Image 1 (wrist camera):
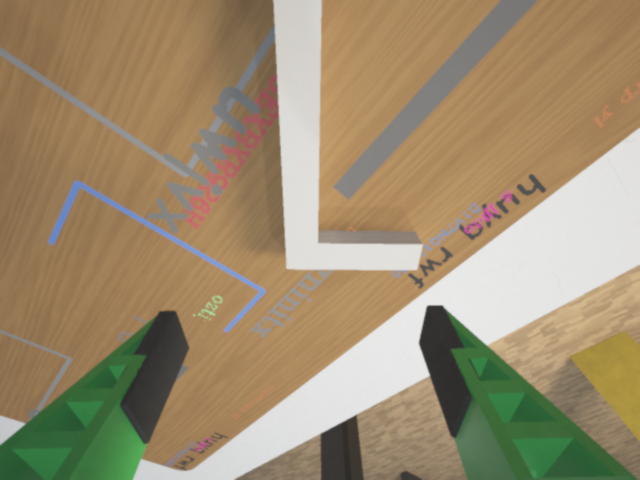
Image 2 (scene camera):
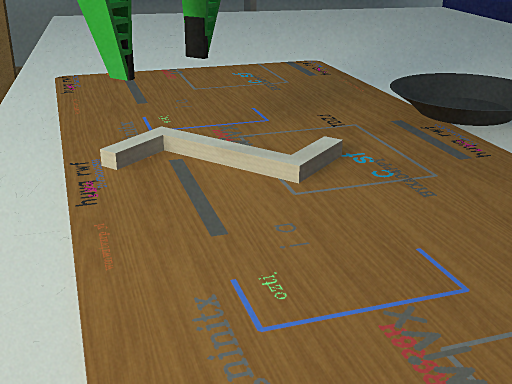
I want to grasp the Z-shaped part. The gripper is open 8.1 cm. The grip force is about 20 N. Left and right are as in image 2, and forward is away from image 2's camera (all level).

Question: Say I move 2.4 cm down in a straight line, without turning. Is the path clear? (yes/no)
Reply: yes
